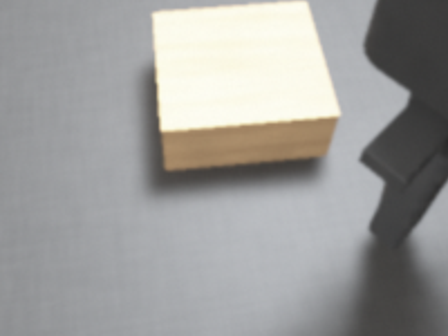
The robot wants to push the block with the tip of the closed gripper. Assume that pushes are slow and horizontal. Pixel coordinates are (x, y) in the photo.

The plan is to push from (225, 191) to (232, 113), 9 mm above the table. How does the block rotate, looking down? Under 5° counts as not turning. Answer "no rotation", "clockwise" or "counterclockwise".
no rotation
